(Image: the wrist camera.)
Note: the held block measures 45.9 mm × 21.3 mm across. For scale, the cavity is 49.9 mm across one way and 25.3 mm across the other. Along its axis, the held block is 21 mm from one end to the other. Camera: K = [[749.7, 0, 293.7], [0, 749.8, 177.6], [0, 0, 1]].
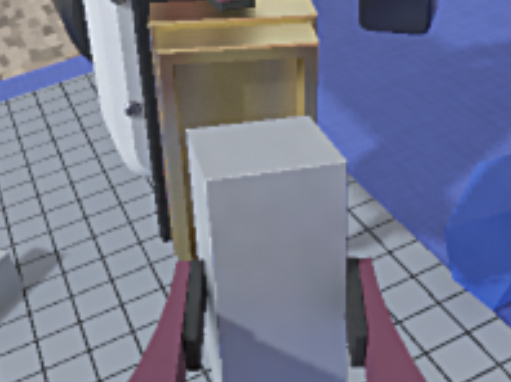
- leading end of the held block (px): [255, 239]
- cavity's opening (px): [243, 172]
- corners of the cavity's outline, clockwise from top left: [172, 64], [304, 57], [303, 261], [192, 270]
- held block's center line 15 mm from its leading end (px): [273, 281]
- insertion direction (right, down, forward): [-0.13, -0.52, 0.84]
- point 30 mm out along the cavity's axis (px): [256, 260]
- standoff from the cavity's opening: 23 mm
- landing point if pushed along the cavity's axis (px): [245, 174]
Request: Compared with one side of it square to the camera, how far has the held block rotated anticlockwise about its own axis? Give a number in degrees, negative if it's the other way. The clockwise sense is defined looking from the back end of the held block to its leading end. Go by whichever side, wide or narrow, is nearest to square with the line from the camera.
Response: -18
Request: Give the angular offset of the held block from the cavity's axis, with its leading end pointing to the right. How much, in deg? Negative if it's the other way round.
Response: -8
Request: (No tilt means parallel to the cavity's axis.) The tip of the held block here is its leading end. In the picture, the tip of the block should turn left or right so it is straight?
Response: right
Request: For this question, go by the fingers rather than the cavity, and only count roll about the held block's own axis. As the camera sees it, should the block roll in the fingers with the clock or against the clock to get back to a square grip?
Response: with the clock
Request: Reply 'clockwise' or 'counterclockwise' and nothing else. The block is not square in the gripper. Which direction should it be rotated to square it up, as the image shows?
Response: clockwise
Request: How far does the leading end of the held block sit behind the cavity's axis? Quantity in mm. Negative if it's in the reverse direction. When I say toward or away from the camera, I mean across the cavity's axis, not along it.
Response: 1
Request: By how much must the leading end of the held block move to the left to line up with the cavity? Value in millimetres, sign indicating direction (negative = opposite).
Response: 0
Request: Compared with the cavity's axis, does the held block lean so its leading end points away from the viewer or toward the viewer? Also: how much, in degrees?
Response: 7 deg away
